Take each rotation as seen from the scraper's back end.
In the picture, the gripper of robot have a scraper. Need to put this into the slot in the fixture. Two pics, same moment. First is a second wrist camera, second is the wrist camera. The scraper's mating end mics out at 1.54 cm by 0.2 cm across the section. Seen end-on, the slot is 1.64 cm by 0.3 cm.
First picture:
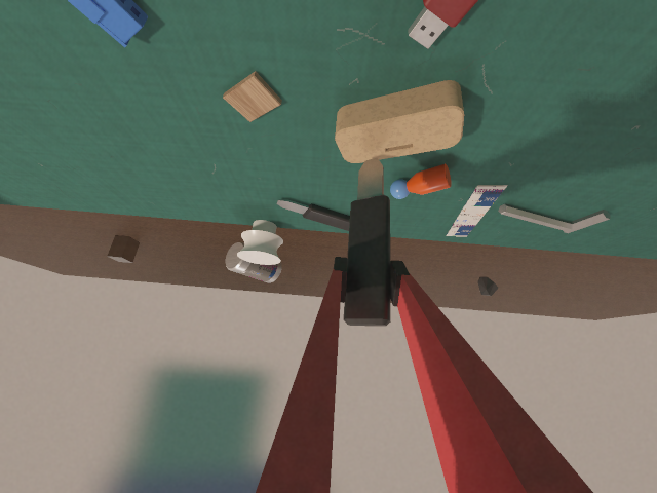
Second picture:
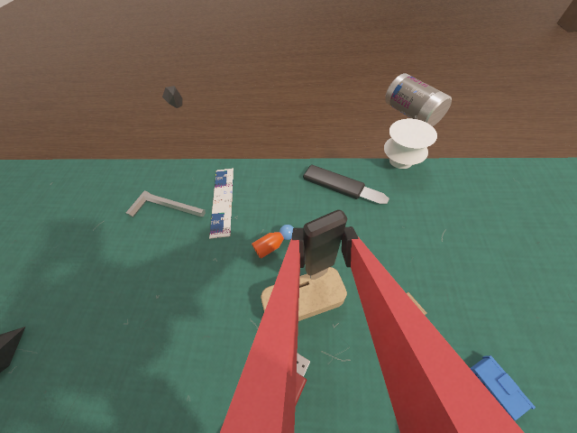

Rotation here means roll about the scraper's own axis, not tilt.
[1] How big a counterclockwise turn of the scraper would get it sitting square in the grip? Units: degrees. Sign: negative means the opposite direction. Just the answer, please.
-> -25

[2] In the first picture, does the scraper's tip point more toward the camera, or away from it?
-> away
